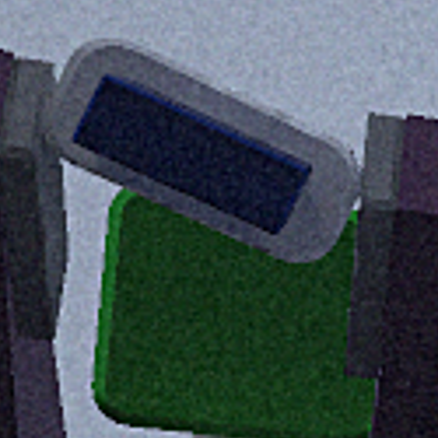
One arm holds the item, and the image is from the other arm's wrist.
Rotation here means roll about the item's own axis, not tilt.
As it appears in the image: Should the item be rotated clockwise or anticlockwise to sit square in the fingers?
Anticlockwise
